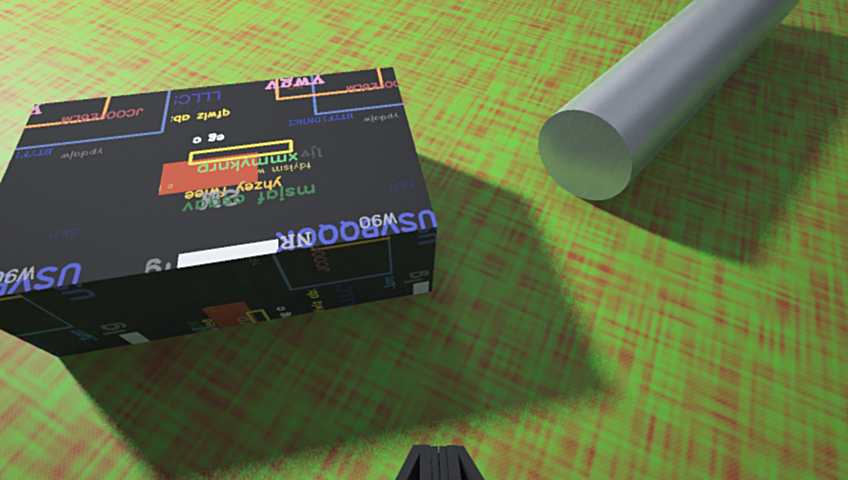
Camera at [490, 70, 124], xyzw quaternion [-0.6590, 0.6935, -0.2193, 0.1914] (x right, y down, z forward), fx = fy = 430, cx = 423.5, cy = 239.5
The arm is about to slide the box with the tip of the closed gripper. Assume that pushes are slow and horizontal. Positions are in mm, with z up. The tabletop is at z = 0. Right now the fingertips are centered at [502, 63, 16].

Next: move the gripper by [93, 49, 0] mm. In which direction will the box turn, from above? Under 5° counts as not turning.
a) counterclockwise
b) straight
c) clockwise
a

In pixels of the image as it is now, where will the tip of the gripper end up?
[272, 164]
